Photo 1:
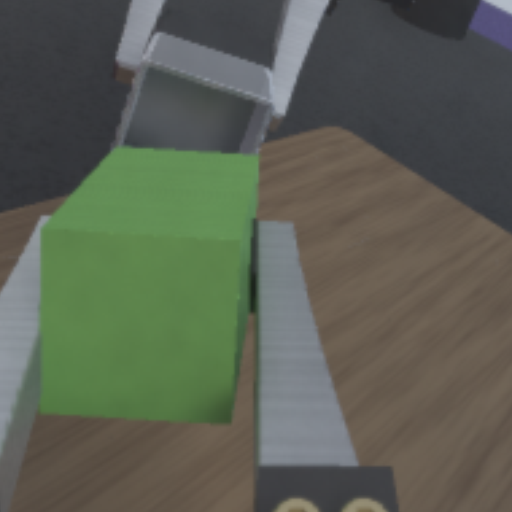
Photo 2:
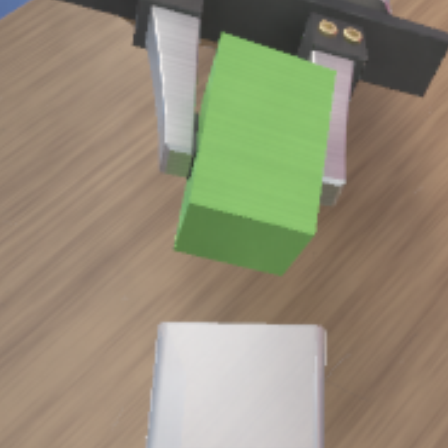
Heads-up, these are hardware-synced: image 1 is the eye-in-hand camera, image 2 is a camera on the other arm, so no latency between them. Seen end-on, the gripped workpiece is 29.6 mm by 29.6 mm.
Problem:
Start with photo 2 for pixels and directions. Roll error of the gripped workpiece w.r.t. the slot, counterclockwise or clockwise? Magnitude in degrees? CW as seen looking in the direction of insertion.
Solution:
17 degrees counterclockwise

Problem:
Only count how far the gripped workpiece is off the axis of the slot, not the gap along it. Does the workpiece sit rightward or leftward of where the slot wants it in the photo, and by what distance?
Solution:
Leftward, 2.8 mm

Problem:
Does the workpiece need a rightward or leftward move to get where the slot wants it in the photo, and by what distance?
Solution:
Rightward, 2.8 mm

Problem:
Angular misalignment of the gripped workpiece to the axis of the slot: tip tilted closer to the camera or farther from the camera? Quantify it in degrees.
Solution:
6 degrees farther

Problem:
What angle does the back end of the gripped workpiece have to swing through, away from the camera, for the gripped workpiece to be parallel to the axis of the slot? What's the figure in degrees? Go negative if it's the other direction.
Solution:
6

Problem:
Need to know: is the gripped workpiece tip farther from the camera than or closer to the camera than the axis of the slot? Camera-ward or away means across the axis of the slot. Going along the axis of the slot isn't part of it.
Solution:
farther

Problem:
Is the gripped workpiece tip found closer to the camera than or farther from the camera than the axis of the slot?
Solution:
farther

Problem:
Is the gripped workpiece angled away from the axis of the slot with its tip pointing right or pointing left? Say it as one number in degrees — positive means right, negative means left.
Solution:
-6

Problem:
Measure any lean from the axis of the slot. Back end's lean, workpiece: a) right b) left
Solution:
a

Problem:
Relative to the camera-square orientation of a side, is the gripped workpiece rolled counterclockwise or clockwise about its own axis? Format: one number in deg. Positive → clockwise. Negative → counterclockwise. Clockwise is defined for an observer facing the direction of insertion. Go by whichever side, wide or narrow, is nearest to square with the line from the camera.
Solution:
-8

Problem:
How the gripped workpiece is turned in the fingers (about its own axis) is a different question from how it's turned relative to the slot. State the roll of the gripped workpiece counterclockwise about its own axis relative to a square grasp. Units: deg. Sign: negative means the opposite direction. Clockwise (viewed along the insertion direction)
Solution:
0
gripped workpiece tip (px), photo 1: (185, 219)
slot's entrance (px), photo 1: (187, 143)
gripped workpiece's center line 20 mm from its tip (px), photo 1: (168, 258)
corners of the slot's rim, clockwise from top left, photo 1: (145, 65), (269, 106), (227, 216), (107, 180)
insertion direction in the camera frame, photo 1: [-0.05, -0.27, 0.96]
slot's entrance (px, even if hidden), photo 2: (246, 353)
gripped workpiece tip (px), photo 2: (240, 243)
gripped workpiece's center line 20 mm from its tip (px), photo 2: (252, 172)
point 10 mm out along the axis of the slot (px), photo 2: (248, 313)
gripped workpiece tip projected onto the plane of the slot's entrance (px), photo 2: (234, 359)
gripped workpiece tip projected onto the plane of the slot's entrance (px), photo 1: (195, 160)
